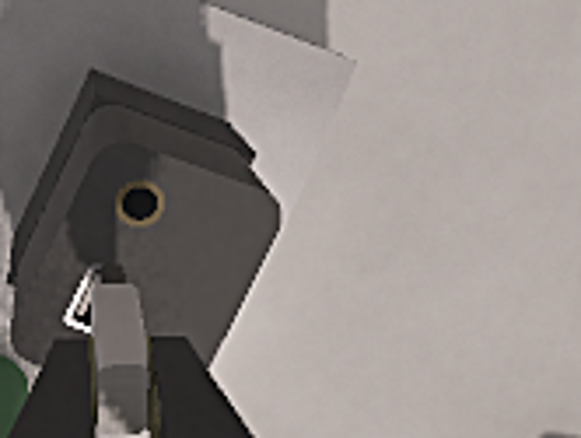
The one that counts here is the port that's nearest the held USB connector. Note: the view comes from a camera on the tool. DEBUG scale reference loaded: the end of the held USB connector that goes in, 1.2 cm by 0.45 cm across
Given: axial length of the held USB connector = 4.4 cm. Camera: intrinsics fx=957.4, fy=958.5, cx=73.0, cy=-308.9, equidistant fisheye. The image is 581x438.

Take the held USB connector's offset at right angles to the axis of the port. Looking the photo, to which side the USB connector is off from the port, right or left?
Right
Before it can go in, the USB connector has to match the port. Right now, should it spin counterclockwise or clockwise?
clockwise
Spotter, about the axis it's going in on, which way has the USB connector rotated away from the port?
Counterclockwise
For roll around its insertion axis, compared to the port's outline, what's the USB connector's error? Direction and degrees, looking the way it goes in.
Counterclockwise 23°
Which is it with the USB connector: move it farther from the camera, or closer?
Move it farther from the camera, 3.2 mm.
